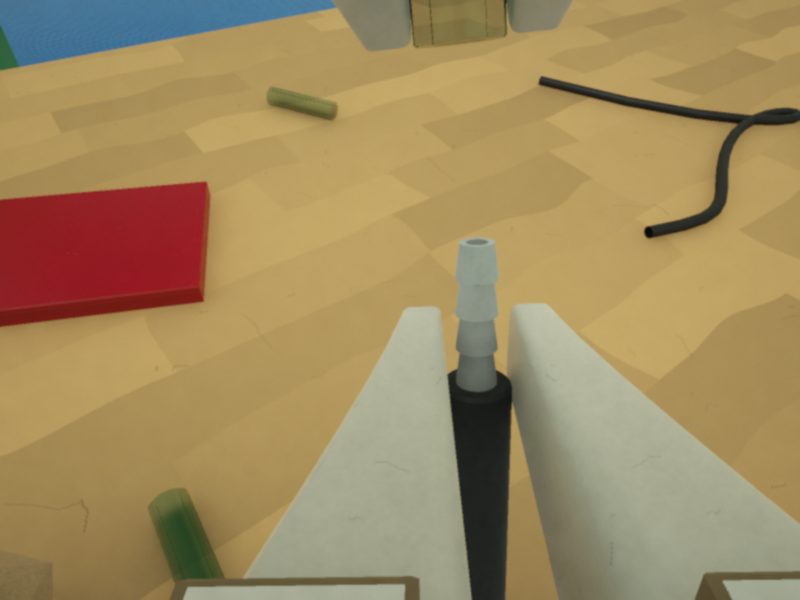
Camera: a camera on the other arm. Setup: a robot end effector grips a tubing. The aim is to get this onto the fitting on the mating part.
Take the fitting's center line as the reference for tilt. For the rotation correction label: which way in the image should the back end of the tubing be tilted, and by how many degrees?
Right, 3°
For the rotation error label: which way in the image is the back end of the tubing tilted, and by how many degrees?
Left, 3°
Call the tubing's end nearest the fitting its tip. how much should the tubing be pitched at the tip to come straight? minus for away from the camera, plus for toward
+2°
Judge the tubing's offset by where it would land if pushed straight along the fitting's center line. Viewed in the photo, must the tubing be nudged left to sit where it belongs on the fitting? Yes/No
No
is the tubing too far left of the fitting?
yes
